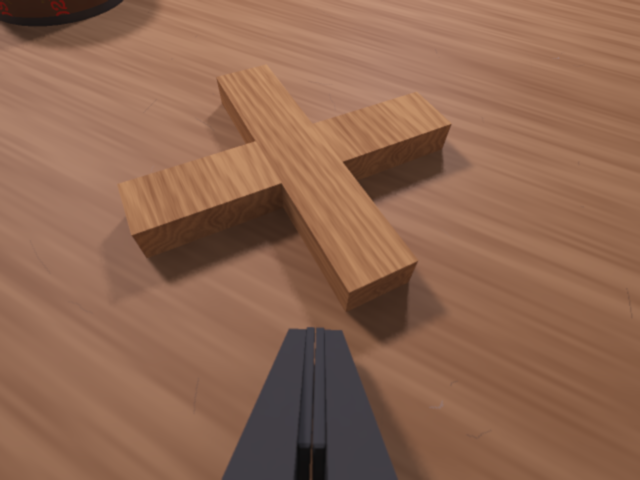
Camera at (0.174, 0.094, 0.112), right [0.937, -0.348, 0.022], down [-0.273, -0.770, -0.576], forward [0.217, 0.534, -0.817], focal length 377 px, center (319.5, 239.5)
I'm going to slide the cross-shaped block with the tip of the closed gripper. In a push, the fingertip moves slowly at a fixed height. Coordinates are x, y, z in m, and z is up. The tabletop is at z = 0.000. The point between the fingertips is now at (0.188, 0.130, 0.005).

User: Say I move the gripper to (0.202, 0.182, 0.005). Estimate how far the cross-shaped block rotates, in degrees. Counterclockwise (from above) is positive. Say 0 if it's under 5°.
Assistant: 11

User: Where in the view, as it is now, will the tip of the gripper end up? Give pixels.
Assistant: (301, 204)

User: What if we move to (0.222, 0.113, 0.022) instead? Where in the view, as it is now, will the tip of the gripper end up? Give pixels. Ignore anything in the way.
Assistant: (465, 338)
